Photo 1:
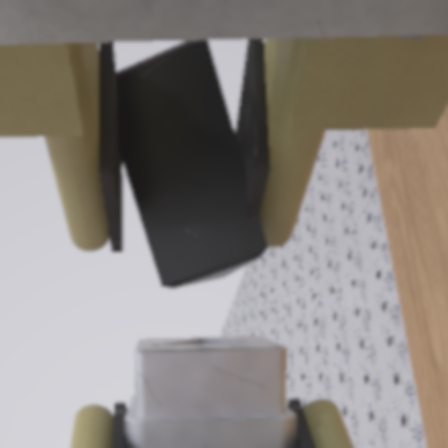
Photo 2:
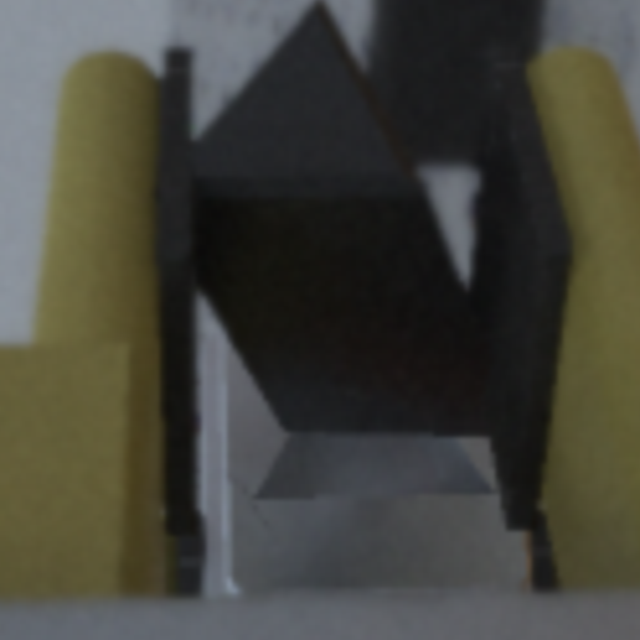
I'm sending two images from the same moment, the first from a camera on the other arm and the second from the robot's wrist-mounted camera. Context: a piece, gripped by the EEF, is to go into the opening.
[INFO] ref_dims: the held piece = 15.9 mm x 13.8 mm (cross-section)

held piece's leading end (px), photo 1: (219, 274)
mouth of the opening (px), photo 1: (205, 342)
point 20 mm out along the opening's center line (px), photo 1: (204, 201)
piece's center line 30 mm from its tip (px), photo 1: (155, 65)
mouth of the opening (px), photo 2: (369, 430)
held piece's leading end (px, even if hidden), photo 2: (411, 377)
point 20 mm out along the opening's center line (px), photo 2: (391, 307)
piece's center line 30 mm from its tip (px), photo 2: (292, 116)
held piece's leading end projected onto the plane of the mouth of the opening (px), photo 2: (399, 433)
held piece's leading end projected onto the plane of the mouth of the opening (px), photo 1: (219, 341)
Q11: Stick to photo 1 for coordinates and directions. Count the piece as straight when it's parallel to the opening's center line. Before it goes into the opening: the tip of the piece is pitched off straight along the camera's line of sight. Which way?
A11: Toward the lens
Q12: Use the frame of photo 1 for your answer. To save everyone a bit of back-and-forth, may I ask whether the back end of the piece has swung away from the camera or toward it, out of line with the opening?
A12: Away
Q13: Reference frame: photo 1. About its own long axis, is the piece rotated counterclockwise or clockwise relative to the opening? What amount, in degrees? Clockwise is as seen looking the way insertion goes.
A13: clockwise, 11 degrees
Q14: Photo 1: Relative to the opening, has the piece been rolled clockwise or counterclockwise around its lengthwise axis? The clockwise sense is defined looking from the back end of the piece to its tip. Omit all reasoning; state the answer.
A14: clockwise
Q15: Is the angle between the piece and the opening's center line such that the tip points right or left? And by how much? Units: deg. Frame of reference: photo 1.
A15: right, 17 degrees
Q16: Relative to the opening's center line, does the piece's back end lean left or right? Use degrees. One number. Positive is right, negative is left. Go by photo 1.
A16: -17
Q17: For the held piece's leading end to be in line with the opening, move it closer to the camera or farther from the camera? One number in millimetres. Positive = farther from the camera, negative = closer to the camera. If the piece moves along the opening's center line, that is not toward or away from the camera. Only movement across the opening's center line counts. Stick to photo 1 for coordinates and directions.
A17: 0.1
